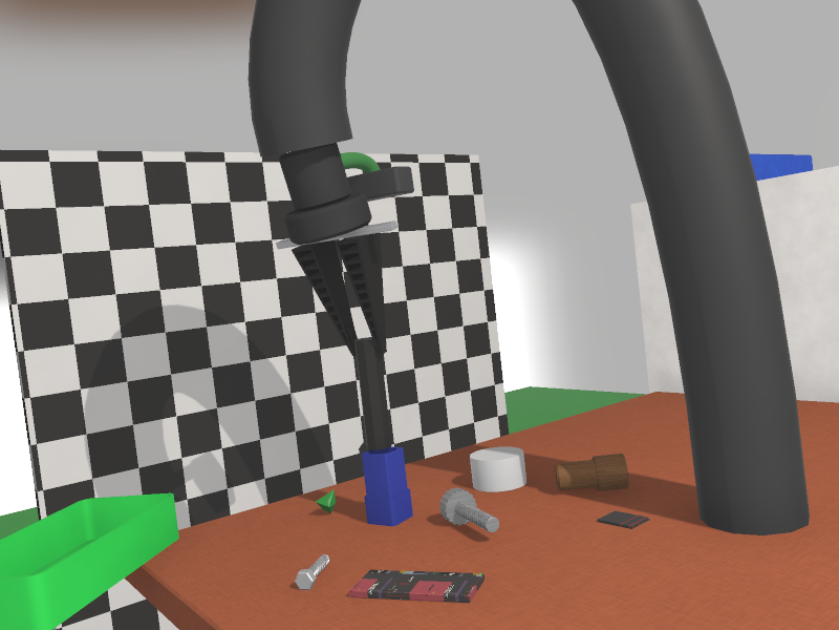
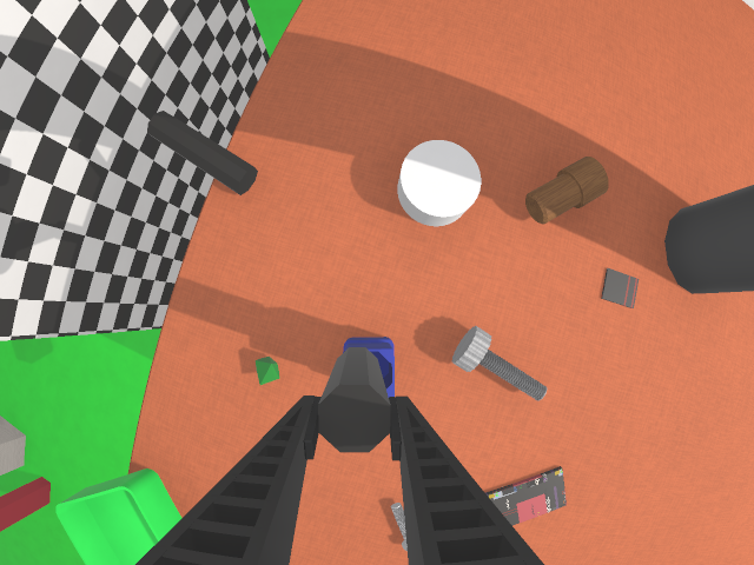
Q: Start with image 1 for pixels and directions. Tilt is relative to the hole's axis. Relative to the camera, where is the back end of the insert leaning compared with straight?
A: Toward the camera
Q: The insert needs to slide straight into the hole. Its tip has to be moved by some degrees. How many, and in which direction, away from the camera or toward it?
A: 1.7 degrees, toward the camera.
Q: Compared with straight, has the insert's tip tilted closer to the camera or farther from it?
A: Farther from the camera.
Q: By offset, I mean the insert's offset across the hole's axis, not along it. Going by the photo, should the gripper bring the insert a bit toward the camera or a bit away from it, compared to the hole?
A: A bit toward the camera, 7.1 mm.
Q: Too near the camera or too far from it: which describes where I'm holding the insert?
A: Too far from it.
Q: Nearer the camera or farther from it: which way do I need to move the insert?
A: Nearer the camera.
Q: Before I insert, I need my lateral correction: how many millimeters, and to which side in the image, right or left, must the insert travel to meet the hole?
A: 2.2 mm, right
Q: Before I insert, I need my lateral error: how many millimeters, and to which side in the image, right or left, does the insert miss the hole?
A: 2.2 mm, left
